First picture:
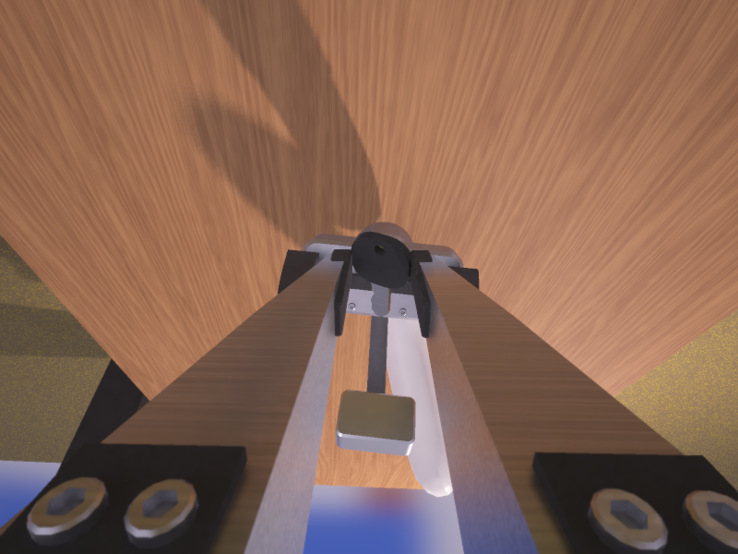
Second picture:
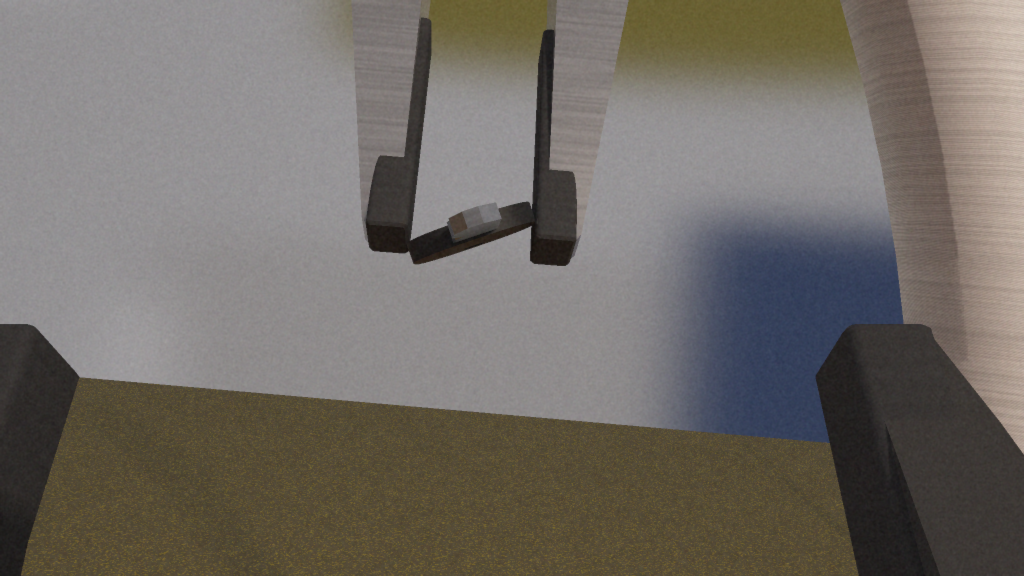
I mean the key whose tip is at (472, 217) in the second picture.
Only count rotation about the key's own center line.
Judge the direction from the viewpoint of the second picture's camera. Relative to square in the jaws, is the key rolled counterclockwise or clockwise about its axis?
Counterclockwise

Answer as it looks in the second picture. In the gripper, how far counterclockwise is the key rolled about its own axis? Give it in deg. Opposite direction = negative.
23
